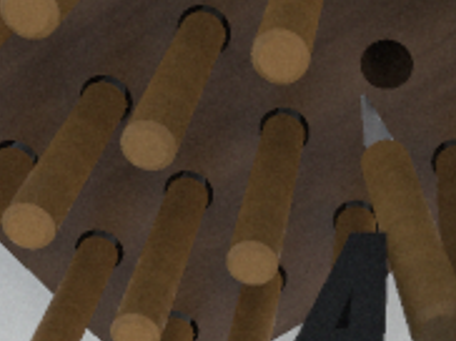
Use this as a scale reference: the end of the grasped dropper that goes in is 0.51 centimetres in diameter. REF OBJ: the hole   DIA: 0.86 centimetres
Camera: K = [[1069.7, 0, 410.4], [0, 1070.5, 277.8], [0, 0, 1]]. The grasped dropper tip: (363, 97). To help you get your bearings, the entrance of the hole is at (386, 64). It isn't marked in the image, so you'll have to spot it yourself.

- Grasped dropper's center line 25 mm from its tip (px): (387, 166)
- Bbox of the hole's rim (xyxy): [360, 39, 413, 89]
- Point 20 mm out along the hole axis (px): (383, 115)
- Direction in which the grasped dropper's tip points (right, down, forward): [-0.17, -0.53, 0.83]
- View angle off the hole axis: 21°
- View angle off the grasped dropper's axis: 24°
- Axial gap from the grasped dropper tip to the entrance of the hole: 4.6 mm
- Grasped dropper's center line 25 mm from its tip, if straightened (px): (356, 167)
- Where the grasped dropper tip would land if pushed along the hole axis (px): (364, 86)
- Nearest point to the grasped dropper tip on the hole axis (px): (386, 75)

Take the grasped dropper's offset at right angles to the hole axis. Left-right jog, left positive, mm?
-3.3 mm

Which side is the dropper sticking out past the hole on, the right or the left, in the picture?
left

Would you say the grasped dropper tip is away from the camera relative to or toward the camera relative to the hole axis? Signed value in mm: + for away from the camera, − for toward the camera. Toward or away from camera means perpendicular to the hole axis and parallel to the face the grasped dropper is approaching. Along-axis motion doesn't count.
4.0

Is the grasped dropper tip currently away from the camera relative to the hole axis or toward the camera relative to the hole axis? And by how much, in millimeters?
4.0 mm away

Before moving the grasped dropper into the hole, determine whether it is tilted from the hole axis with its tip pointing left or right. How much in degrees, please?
10° left

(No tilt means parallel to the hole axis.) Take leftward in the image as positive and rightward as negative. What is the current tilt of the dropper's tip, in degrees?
10°
